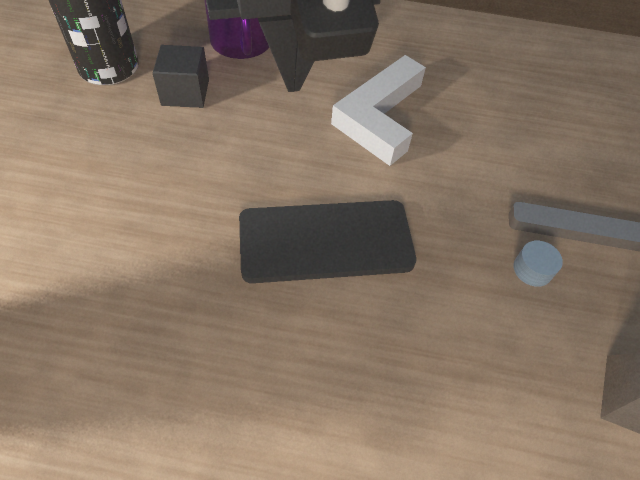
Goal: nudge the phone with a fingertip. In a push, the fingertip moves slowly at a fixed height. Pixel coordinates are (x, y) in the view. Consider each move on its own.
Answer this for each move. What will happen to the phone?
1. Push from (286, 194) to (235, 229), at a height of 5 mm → It slides, and turns counterclockwise by about 15° (seen from above).
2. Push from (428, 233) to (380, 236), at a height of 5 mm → It slides along with almost no turn.
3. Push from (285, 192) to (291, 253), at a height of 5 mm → It slides, and turns counterclockwise by about 30° (seen from above).
